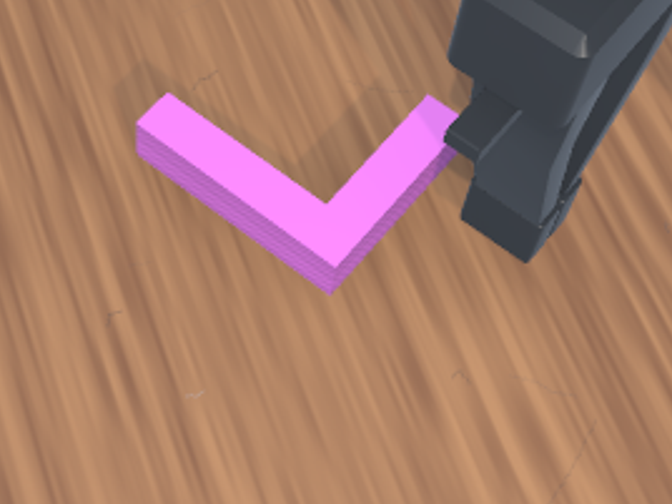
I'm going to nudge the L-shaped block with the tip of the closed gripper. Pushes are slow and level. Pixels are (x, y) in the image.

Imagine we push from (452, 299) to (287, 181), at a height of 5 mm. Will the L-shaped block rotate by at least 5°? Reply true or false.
false

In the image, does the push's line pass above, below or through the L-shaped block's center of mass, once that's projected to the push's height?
Through it

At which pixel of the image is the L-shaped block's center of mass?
(306, 186)

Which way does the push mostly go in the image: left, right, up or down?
left
